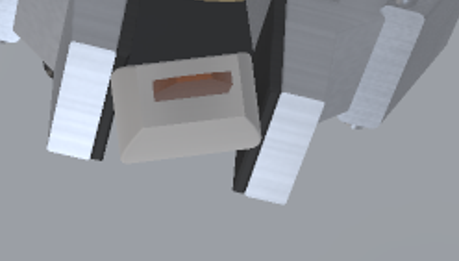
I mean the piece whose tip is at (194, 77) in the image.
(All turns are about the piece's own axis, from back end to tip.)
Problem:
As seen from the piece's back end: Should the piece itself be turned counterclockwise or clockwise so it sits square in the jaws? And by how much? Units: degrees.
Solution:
Counterclockwise, 20°
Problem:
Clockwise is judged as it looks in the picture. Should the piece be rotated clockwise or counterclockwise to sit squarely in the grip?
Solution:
Clockwise
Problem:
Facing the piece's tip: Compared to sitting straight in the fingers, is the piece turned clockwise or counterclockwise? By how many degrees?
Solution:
Counterclockwise, 20°
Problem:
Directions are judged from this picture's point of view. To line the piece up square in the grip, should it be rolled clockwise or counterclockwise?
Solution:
Clockwise
